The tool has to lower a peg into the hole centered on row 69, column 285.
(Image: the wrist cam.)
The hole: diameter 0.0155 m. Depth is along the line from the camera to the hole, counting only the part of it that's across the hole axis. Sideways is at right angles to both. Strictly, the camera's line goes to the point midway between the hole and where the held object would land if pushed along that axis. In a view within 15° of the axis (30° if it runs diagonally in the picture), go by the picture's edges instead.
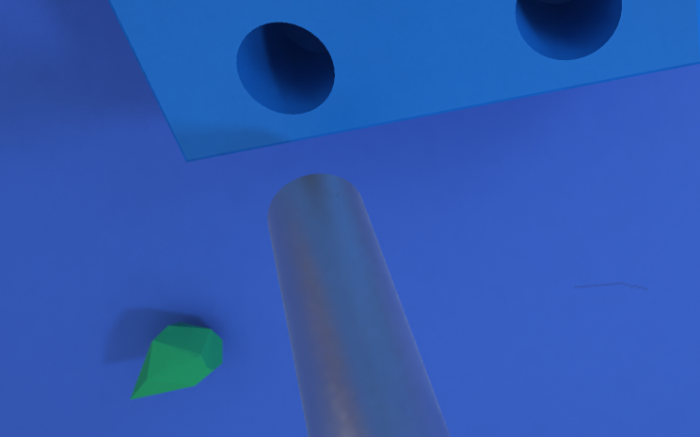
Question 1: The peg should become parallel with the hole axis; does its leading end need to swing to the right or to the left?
Right
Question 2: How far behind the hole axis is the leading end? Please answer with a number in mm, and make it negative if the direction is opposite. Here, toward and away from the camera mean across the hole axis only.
14
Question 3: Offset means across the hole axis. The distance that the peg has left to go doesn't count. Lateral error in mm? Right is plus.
13 mm
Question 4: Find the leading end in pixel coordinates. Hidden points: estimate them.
(315, 209)
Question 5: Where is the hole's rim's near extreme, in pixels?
(303, 27)
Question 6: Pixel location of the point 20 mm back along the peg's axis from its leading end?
(338, 291)
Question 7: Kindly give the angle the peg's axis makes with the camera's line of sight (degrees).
35.4
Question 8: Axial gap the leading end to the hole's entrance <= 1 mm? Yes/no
No
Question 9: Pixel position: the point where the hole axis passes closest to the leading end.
(265, 104)
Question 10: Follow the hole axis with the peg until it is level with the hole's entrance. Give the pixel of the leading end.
(329, 169)
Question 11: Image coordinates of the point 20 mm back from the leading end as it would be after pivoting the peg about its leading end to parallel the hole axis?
(285, 291)
